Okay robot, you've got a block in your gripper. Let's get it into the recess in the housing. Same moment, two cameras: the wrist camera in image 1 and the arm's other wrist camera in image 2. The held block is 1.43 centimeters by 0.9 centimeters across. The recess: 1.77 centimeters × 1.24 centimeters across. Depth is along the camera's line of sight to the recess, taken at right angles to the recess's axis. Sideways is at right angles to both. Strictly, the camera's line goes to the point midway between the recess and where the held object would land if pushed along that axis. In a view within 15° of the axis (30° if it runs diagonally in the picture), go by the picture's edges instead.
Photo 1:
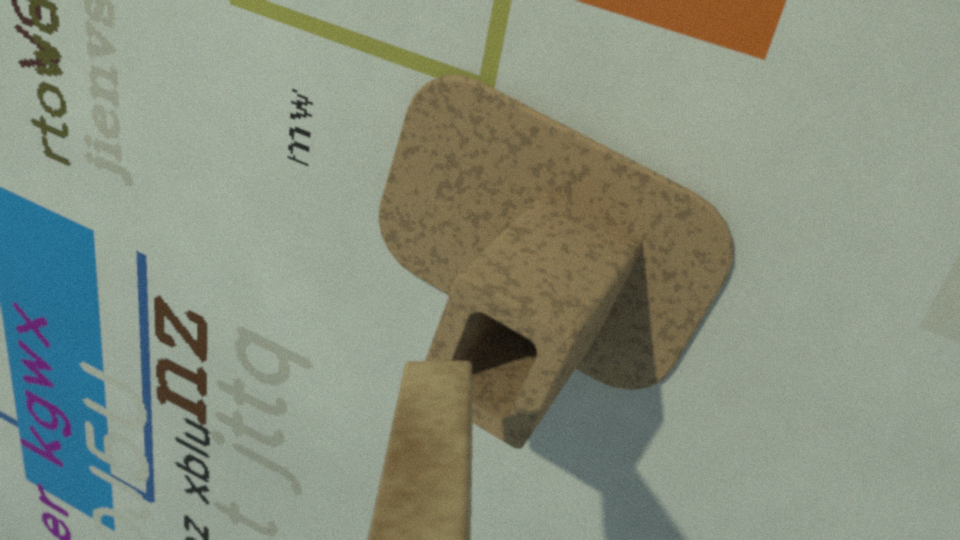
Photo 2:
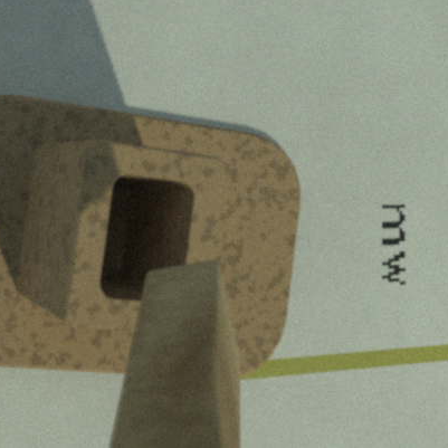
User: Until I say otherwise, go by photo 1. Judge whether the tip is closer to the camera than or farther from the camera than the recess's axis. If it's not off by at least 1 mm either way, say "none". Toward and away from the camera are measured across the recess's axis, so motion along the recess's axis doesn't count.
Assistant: closer
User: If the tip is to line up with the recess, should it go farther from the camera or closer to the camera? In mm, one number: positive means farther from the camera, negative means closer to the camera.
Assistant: 7.9
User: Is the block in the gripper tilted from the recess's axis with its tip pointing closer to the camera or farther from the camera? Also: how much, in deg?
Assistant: farther, 25 degrees
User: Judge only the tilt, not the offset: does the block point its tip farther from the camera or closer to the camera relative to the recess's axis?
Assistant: farther
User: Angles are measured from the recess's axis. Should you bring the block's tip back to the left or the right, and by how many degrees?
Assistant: The right, 14°
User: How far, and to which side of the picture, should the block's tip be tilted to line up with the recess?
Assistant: 14° to the right
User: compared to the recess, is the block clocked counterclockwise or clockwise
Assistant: counterclockwise
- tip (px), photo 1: [439, 408]
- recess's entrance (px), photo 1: [489, 366]
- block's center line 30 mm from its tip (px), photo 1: [426, 532]
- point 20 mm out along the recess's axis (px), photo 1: [430, 438]
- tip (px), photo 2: [194, 317]
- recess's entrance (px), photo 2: [148, 239]
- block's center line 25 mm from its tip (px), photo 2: [183, 430]
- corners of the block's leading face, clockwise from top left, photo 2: [145, 270], [219, 257], [241, 363], [169, 375]
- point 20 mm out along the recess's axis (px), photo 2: [197, 250]
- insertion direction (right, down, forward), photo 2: [-0.39, 0.02, 0.92]
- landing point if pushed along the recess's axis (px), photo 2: [140, 295]
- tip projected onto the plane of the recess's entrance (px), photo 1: [505, 330]
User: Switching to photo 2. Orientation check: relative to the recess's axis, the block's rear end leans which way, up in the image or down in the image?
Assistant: down
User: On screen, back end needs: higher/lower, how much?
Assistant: Higher, 23°
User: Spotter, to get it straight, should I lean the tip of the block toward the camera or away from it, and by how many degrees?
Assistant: Toward the camera, 16°
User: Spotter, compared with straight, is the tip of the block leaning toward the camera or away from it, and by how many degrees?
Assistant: Away from the camera, 16°
